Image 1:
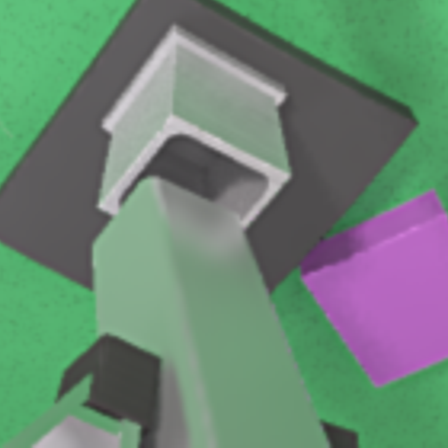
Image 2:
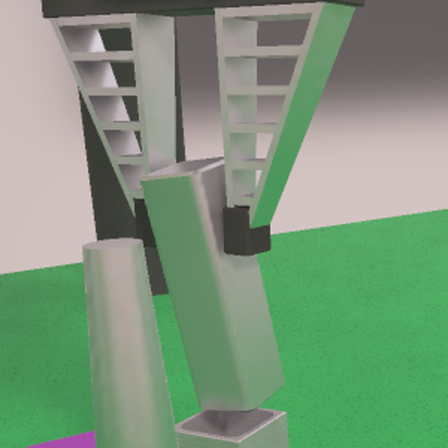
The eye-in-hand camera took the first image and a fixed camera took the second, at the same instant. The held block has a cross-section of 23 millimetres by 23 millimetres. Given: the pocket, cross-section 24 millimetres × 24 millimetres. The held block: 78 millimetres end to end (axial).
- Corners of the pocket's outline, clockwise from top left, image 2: (175,427), (219,403), (278,412), (236,438)
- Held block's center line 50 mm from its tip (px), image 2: (208,253)
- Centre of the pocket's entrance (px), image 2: (227,420)
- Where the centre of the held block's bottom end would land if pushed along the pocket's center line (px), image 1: (166,219)
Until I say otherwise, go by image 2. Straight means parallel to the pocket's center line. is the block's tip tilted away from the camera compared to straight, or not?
yes
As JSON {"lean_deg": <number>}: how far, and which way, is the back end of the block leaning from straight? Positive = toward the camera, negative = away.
{"lean_deg": 2}
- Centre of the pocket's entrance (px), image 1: (193,194)
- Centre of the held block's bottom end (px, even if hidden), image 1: (166,233)
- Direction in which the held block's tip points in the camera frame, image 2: [0.19, 0.92, 0.33]
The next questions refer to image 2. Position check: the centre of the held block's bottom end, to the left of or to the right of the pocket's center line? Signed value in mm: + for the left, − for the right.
-5.8
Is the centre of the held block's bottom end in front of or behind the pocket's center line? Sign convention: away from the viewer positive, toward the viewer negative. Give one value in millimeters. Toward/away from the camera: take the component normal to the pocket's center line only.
6.1
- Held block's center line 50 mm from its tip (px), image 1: (203,402)
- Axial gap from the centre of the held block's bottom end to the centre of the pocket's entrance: 5.3 mm
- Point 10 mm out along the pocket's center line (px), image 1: (193,222)
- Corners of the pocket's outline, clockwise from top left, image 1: (175,126), (276,179), (210,255), (111,206)
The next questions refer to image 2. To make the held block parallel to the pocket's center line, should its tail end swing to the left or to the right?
Right
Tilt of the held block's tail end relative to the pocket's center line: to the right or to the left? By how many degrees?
Left, 8 deg
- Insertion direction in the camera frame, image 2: [0.05, 0.96, 0.28]
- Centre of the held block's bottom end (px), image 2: (243,396)
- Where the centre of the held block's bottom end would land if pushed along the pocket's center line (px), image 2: (244,411)
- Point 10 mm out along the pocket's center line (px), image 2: (224,391)
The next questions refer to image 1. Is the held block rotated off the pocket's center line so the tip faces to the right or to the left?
Left
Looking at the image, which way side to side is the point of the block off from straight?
Left
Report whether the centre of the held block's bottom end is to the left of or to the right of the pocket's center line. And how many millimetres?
Left, 5.2 mm
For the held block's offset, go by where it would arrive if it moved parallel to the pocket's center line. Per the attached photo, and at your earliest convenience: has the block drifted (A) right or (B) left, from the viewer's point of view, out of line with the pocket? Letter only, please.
B
